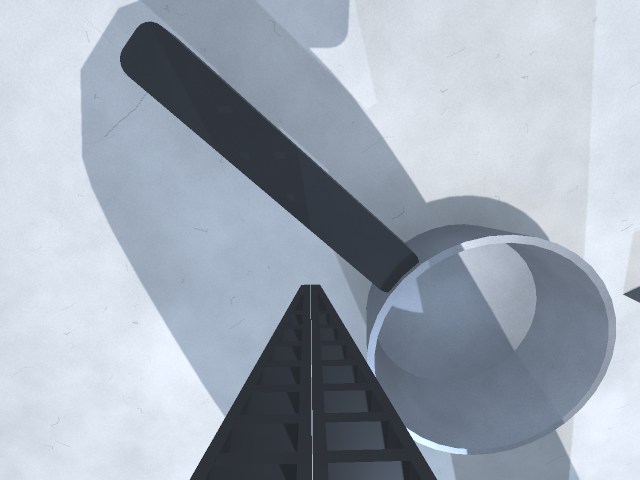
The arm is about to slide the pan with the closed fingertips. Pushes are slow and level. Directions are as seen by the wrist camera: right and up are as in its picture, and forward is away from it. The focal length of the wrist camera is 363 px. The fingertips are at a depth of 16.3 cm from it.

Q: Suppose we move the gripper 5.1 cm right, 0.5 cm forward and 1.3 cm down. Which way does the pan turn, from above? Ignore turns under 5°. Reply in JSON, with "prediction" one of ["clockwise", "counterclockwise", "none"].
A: {"prediction": "none"}
